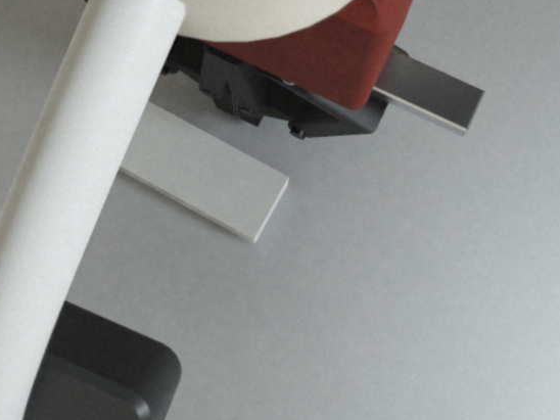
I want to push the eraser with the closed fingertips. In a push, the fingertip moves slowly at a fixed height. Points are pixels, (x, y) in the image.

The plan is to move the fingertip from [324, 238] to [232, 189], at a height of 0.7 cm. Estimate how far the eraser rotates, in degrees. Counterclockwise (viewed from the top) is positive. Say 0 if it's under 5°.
0

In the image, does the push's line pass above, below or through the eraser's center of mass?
Through it
